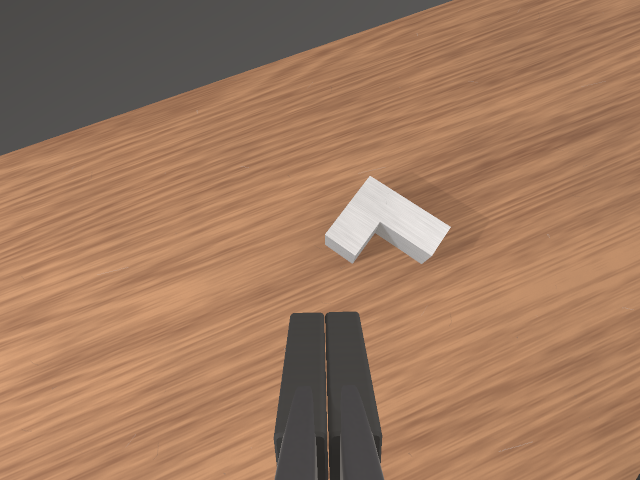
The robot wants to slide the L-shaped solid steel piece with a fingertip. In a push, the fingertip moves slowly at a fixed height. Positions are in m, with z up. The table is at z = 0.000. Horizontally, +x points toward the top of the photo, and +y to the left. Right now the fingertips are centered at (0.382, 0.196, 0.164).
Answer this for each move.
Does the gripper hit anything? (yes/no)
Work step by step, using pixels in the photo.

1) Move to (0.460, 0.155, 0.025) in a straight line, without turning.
Path of the gripper's tip: (325, 331) to (380, 226)
Height above the table: 0.164 m to 0.025 m
After 0.159 m, a finger hits the L-shaped solid steel piece at (370, 235).
Answer: yes
